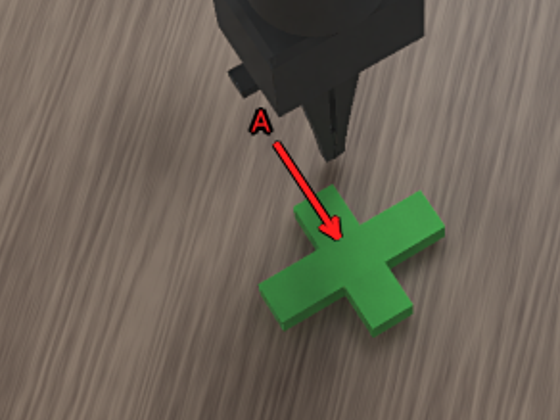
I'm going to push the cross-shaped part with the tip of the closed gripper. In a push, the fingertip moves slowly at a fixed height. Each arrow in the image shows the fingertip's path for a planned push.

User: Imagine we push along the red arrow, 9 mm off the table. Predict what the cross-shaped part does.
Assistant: It slides along with almost no turn.
